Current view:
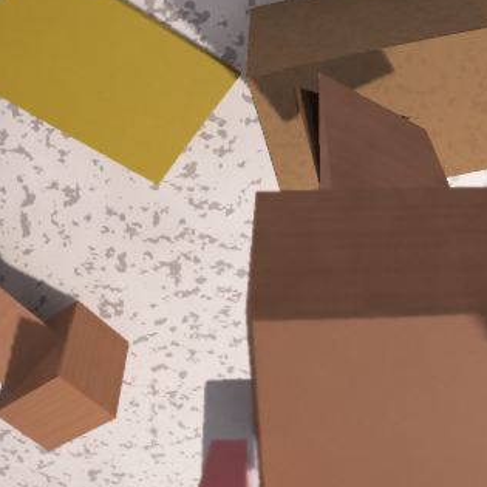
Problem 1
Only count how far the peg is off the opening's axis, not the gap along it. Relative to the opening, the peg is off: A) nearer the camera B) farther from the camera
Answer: A

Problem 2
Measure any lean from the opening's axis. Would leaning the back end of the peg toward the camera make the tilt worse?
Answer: Yes

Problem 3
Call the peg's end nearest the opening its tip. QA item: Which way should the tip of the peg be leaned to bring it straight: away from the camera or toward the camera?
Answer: The tip should be leaned 8° toward the camera.

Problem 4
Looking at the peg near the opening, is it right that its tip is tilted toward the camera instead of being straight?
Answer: No

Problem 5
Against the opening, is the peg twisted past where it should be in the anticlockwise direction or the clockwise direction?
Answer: clockwise

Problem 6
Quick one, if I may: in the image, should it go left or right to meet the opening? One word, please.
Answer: left

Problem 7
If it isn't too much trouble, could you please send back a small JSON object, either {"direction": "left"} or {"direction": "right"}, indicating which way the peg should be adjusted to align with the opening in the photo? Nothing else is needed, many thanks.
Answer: {"direction": "left"}
